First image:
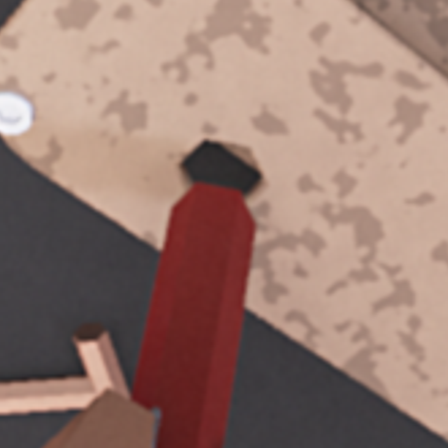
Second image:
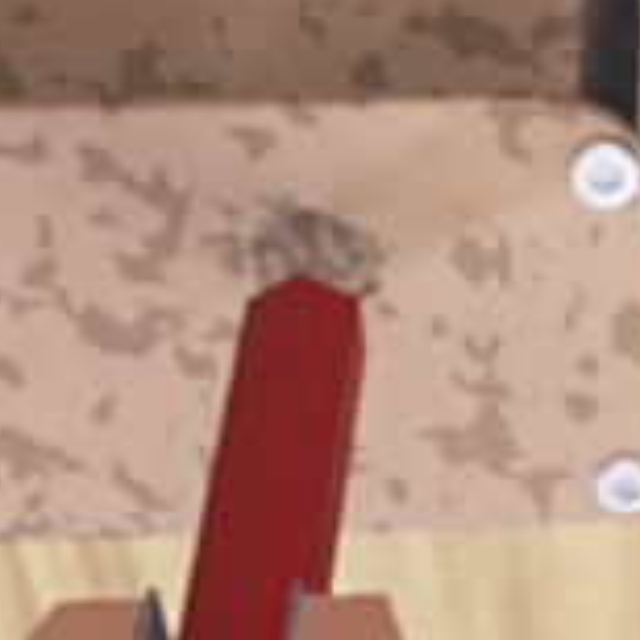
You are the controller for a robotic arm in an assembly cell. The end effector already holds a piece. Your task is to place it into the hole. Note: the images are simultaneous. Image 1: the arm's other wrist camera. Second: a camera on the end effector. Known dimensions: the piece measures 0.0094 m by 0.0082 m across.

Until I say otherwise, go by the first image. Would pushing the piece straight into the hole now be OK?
Yes. It's lined up and straight, so guide it straight in.
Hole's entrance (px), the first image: (221, 176)
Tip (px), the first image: (214, 216)
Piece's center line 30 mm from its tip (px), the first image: (179, 407)
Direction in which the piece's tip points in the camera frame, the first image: [0.00, -0.74, 0.67]
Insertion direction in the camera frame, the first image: [0.00, -0.74, 0.67]
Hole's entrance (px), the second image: (317, 267)
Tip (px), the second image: (307, 324)
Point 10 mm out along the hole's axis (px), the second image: (303, 347)
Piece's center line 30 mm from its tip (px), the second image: (258, 600)
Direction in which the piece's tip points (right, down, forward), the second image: [-0.02, -0.71, 0.70]
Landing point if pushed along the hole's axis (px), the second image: (317, 266)
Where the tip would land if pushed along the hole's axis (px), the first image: (221, 176)
